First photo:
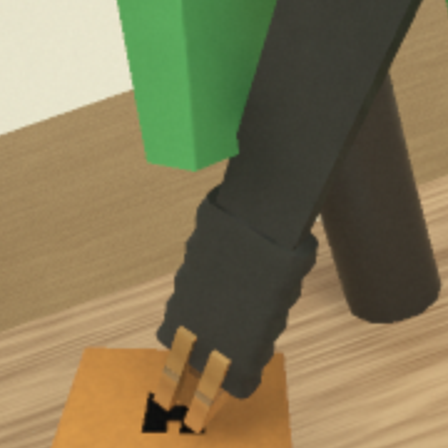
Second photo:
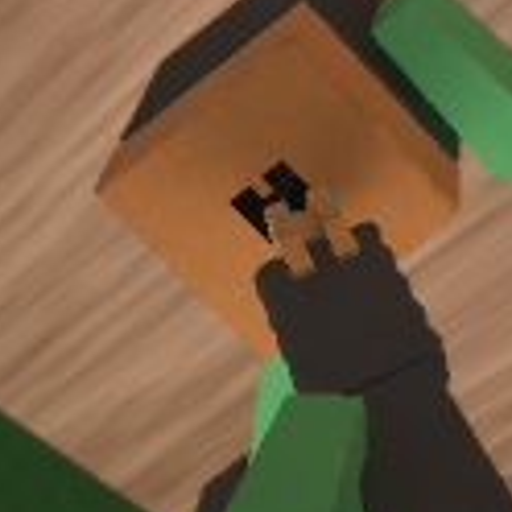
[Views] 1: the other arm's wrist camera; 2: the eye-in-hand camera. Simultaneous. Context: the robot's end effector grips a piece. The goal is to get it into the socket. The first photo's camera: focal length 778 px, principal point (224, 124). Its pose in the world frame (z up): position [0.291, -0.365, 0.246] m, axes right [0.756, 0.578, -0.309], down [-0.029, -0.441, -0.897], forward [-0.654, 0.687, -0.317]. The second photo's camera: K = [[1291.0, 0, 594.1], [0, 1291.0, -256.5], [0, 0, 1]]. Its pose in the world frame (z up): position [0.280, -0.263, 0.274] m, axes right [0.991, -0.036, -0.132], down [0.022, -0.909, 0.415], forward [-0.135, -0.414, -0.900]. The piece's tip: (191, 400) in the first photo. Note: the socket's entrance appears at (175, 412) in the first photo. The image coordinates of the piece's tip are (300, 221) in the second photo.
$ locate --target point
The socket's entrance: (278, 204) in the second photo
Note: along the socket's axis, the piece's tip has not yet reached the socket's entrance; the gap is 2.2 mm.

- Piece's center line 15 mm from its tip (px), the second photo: (360, 347)
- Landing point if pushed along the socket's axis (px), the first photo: (191, 422)
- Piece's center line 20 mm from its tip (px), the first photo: (262, 216)
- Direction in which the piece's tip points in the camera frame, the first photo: [-0.27, 0.81, 0.52]
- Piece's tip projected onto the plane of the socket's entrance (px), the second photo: (304, 204)
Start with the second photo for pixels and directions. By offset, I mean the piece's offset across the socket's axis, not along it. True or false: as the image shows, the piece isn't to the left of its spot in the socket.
True
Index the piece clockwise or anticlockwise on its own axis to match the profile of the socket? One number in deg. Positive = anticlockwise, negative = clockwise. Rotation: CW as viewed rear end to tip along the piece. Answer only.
29
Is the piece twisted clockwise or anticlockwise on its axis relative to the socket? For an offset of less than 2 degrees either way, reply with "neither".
Clockwise
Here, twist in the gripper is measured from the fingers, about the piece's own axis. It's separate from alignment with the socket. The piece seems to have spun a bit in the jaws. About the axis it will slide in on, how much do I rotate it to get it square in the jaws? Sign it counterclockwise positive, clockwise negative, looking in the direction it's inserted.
-8°
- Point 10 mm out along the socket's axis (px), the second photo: (258, 285)
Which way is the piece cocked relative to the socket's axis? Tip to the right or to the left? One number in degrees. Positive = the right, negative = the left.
-21
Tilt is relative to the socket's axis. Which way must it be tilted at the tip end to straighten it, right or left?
right
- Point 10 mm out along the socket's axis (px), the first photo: (175, 307)
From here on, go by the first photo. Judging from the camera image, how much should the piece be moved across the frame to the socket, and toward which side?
1.3 mm toward the left
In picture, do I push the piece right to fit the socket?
No
